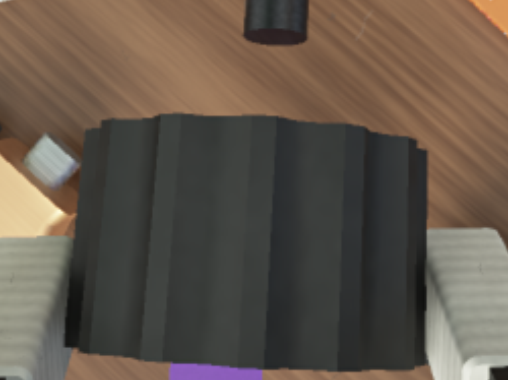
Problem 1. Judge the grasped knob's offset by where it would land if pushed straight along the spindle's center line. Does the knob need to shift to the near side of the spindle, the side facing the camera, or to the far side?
near

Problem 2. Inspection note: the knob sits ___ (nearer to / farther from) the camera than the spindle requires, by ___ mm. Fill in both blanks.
Farther from, 4.1 mm

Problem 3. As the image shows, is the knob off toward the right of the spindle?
No
